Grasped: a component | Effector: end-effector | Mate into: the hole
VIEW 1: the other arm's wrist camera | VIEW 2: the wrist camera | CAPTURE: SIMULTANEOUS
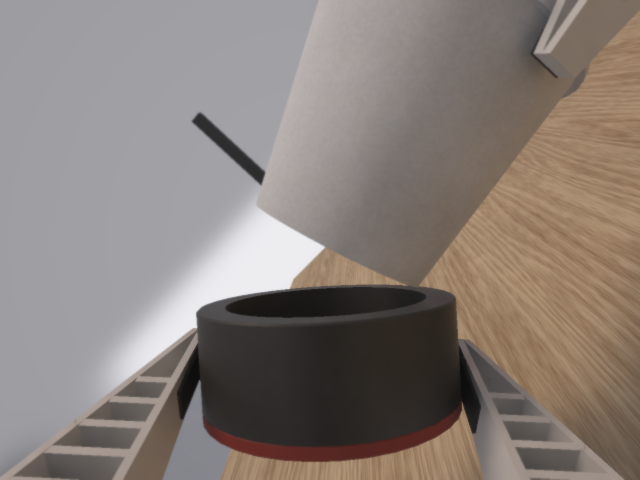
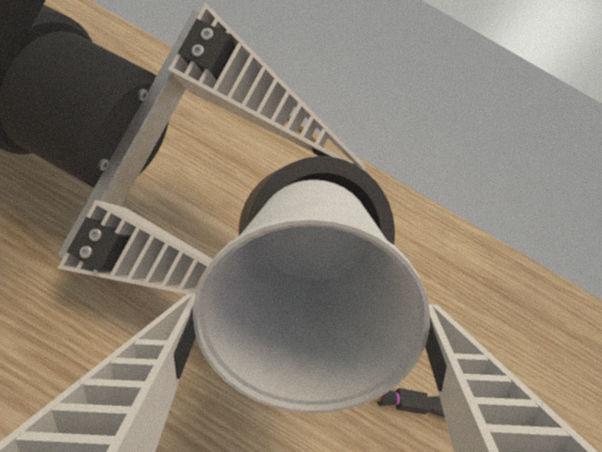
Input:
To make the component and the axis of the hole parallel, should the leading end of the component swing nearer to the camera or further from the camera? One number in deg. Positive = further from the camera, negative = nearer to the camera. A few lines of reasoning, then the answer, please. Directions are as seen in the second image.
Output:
Leading end at (313, 233)
50 mm back along its center line: (310, 320)
If it were straight, that would be at (373, 238)
The difference has a component of 45.7 px nearer to the camera
At about 3.7 px/mm, that's 45.7 / 3.7 = 12.4 mm
Its rear end leans asin(12.4 / 50) = 14° that way, so its leading end points further from the camera
=> -14
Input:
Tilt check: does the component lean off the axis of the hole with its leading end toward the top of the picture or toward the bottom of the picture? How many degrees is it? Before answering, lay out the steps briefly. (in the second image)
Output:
Leading end at (313, 233)
50 mm back along its center line: (310, 320)
If it were straight, that would be at (373, 238)
The difference has a component of 87.7 px toward the bottom of the picture
At about 3.96 px/mm, that's 87.7 / 3.96 = 22.1 mm
Its rear end leans asin(22.1 / 50) = 26° that way, so its leading end points toward the top of the picture
=> up, 26°
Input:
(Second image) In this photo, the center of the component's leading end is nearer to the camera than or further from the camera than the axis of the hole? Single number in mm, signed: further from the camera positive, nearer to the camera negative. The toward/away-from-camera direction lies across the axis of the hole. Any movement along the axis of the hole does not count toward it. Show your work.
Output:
The second image: leading end at (313, 233), hole at (324, 234)
The first image: leading end at (337, 244), hole at (325, 299)
Let g be the gap along the axis, d the offset away from the second image's camera, and s the offset downward in the second image
s ≈ 0.1 mm
In the second image it looks -3.9 mm out along the axis: 0.32 g + 0.95 d = -3.9
In the first image it looks 12.1 mm out along the axis: 0.99 g + 0.13 d + 0.05 s = 12.1
Solving: g = 13.3 mm, d = -8.6 mm
=> -8.6
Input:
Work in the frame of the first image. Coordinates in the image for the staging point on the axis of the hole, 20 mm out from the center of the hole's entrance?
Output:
(320, 216)
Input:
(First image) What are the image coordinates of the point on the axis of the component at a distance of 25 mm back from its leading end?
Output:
(388, 143)
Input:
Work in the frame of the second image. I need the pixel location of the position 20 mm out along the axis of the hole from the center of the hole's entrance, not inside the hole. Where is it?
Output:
(343, 235)
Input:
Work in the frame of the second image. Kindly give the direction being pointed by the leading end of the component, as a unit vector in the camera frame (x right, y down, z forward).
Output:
[0.04, -0.43, 0.90]
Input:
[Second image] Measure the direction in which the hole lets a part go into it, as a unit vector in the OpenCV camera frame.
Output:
[-0.27, -0.01, 0.96]
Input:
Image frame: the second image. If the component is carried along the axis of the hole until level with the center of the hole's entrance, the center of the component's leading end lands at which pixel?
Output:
(303, 232)
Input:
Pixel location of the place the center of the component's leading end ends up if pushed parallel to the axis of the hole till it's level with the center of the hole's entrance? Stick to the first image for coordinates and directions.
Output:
(340, 303)
